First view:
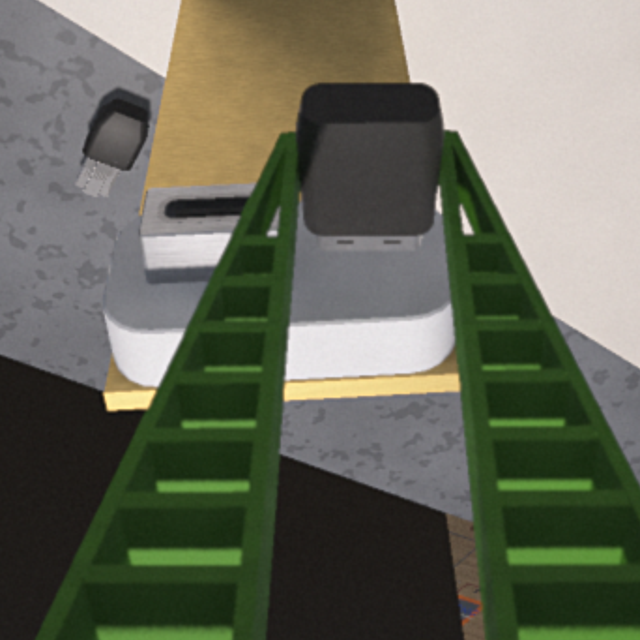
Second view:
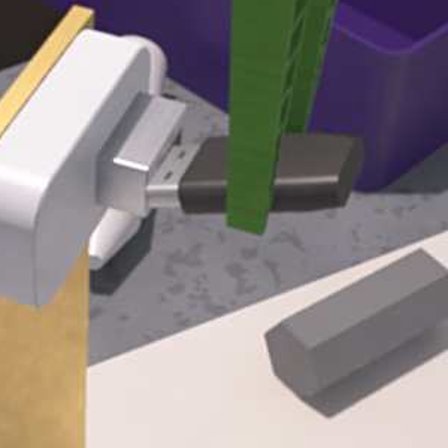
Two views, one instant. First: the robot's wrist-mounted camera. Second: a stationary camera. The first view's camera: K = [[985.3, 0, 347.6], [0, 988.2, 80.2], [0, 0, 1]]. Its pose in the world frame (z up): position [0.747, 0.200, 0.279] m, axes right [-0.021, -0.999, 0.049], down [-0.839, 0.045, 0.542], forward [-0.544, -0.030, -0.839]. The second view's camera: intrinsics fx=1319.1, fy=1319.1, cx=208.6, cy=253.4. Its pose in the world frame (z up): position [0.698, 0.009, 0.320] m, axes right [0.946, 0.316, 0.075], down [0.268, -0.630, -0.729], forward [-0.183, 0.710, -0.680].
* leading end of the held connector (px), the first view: [368, 238]
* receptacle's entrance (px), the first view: [213, 207]
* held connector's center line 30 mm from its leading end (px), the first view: [369, 133]
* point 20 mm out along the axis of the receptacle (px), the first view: [201, 115]
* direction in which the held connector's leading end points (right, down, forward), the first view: [0.01, 0.60, 0.80]
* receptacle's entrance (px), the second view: [167, 160]
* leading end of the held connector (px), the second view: [162, 176]
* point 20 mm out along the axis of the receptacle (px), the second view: [256, 184]
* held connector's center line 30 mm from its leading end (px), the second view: [312, 171]
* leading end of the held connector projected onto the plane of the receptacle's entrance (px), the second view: [125, 165]
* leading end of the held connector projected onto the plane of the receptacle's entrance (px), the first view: [368, 273]
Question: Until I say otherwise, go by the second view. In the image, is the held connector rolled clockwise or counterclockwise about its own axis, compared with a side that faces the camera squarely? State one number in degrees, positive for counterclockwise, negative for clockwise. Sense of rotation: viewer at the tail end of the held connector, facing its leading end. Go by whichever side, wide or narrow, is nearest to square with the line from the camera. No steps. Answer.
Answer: 32
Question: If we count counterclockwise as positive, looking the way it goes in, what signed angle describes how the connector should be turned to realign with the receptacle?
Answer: 3°
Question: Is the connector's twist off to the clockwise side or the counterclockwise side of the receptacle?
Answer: clockwise
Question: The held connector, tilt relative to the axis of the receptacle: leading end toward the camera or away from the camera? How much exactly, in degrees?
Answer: away, 13 degrees
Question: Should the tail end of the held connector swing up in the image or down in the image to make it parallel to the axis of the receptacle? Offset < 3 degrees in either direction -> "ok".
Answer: down
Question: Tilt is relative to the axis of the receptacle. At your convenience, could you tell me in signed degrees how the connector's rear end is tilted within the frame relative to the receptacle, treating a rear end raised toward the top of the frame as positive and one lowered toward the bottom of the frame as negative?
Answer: +15°
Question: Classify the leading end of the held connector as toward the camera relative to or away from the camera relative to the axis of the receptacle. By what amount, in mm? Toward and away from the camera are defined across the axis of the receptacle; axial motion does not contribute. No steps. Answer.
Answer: toward, 32 mm
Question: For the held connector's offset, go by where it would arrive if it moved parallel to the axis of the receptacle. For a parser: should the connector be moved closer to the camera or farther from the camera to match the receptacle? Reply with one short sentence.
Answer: It should be moved farther from the camera.
